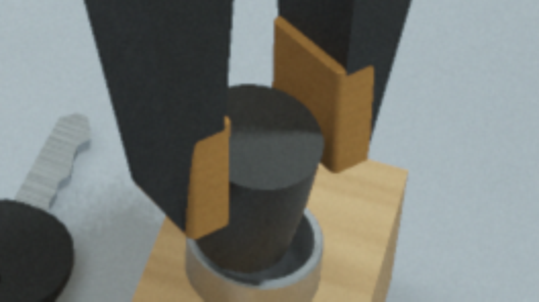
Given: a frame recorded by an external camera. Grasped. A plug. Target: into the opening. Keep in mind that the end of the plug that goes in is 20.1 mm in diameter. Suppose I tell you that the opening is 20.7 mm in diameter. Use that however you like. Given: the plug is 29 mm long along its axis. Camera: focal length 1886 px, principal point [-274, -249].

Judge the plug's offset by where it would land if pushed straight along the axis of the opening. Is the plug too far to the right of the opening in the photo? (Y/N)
N

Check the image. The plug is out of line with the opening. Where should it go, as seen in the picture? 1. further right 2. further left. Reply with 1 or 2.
1

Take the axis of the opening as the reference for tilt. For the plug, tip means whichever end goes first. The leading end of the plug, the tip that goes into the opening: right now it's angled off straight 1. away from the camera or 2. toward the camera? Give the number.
1

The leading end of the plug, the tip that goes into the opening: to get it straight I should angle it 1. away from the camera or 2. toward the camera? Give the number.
2

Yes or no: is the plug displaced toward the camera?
Yes

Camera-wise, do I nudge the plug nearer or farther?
farther
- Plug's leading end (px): [240, 230]
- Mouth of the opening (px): [254, 233]
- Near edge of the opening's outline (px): [251, 279]
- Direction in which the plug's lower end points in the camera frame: [0.09, 0.73, 0.68]
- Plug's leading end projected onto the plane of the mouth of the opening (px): [239, 241]
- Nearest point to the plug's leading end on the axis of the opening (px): [255, 222]
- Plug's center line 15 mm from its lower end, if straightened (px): [244, 173]
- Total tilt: 7 degrees
